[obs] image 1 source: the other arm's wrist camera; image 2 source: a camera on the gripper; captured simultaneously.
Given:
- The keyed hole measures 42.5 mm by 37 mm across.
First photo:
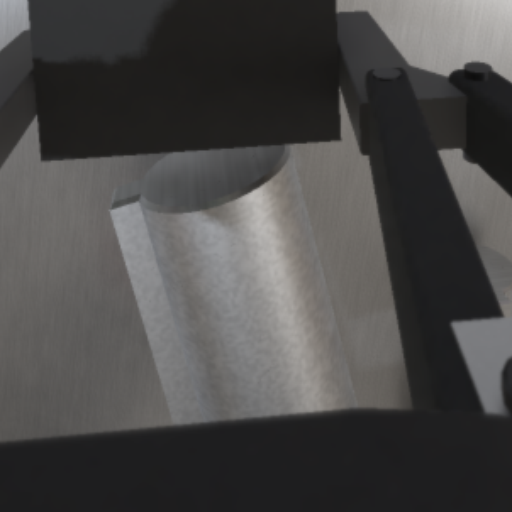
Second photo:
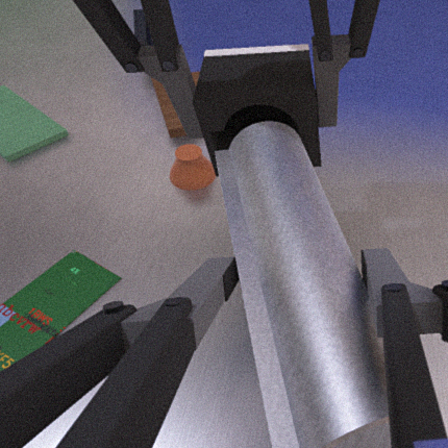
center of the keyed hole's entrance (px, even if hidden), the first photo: (202, 107)
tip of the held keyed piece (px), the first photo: (213, 163)
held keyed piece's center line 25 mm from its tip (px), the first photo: (241, 265)
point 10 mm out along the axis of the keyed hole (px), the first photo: (204, 151)
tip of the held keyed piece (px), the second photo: (266, 151)
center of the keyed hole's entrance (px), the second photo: (262, 137)
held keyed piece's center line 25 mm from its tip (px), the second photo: (277, 185)
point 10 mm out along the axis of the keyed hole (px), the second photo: (262, 149)
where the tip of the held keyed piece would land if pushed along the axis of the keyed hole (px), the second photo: (266, 136)
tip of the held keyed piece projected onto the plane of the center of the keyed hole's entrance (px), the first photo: (210, 107)
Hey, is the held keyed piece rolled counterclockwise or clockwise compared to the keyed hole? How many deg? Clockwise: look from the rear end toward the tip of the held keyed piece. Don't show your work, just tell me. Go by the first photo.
6 deg clockwise
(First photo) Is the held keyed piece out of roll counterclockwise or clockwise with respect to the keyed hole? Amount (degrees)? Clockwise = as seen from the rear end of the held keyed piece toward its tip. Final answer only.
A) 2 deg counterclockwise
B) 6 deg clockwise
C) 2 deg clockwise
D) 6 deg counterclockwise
B
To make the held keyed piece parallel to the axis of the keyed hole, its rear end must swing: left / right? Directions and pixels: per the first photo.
left
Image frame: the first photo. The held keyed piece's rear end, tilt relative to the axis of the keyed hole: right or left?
right
